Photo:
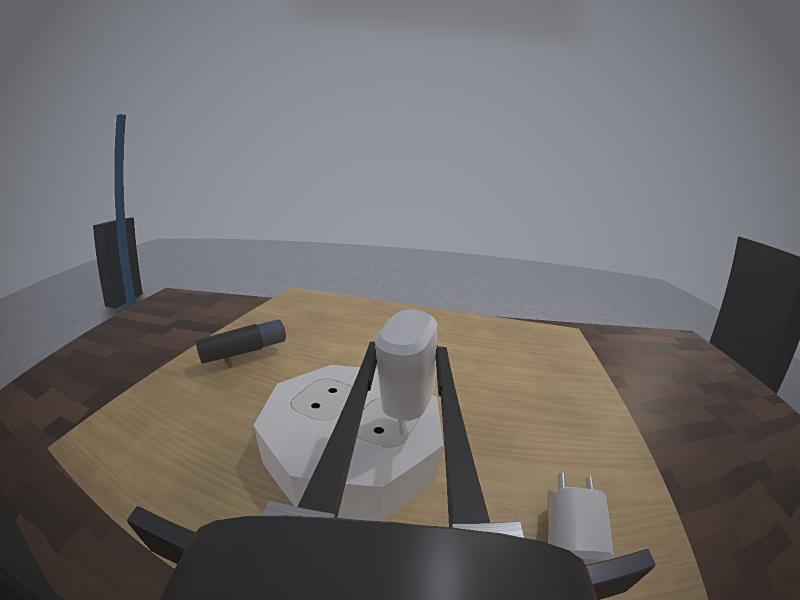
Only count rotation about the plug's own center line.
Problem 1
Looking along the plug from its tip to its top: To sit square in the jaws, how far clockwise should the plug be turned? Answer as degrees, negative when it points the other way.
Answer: 18
